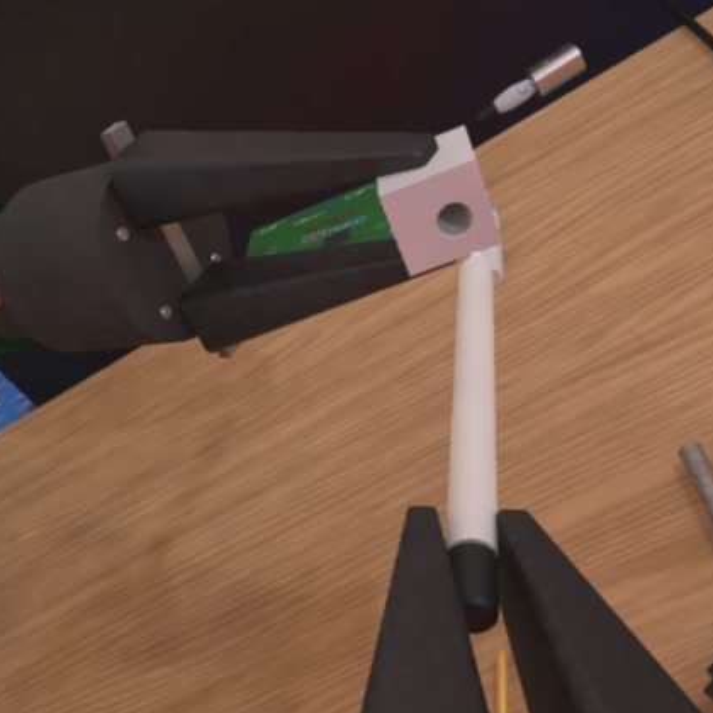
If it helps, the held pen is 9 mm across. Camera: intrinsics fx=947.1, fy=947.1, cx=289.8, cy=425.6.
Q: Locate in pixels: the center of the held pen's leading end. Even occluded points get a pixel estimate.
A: x=476, y=250
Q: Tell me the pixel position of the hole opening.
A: x=454, y=220
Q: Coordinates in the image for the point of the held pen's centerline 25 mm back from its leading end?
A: x=475, y=289
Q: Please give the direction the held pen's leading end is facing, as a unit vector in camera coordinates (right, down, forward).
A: [0.17, -0.56, 0.81]
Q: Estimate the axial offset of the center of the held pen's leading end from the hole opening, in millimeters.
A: 15.3
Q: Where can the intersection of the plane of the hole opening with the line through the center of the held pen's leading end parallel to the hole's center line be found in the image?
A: x=470, y=228
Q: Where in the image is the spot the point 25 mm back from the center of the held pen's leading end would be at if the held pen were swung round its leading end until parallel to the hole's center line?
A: x=486, y=289
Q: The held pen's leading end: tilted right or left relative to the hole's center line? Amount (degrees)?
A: 6° right
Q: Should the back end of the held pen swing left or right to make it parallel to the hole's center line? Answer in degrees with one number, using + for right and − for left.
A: 6
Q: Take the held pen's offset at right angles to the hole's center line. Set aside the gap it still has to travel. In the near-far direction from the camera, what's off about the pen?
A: It's too far from the camera.
